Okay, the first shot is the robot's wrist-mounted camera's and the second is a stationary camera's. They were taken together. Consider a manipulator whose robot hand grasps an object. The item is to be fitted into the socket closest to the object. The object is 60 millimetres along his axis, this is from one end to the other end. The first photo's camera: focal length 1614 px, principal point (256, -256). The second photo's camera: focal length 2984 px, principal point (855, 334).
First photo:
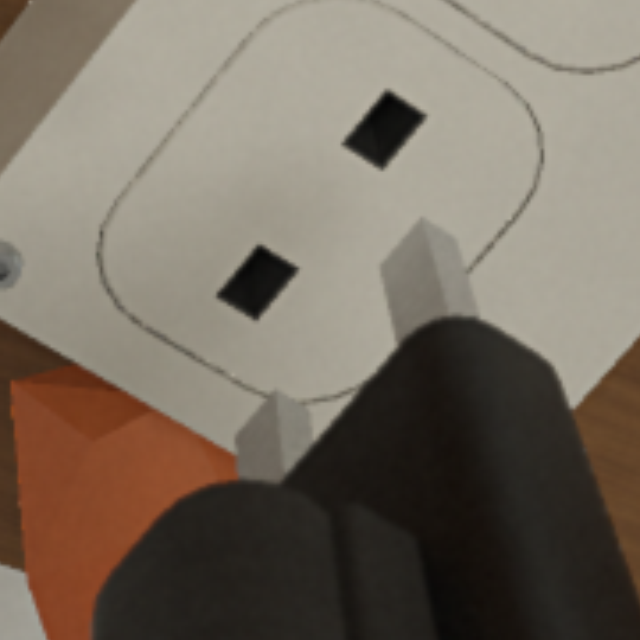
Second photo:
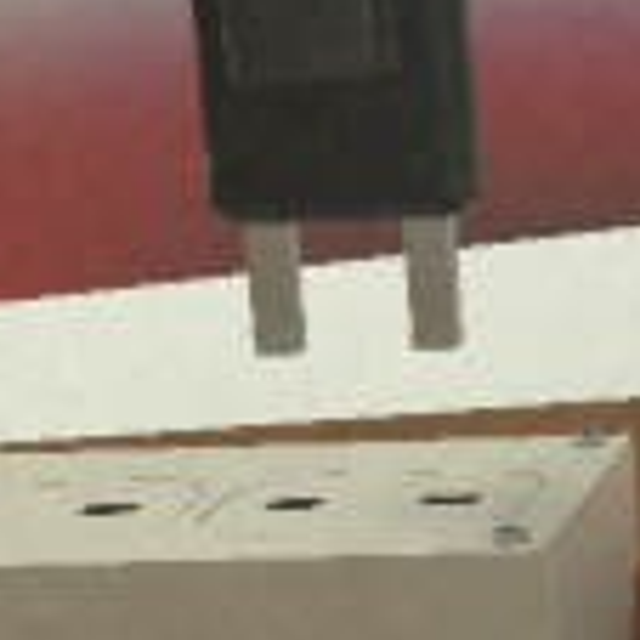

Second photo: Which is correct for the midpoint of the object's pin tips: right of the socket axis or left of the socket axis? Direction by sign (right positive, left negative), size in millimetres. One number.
0.0
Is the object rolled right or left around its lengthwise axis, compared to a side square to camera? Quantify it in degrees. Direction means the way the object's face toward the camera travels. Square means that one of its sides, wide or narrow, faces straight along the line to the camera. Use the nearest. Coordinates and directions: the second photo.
left, 16°
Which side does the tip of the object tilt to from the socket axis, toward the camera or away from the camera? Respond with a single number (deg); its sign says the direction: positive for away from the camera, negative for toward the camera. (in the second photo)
0
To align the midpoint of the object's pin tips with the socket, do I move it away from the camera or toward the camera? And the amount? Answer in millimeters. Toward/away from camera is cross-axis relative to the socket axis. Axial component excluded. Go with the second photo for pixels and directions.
toward, 0.1 mm
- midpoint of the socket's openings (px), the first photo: (320, 207)
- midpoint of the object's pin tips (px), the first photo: (343, 335)
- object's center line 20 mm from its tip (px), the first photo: (370, 492)
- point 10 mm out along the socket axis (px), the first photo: (330, 263)
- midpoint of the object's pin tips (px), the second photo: (359, 351)
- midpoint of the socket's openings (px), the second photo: (372, 501)
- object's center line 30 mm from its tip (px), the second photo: (341, 133)
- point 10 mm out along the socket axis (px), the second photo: (366, 431)
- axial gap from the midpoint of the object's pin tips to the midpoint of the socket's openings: 21.1 mm
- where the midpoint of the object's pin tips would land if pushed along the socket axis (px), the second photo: (372, 501)
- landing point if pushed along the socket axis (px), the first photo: (320, 207)
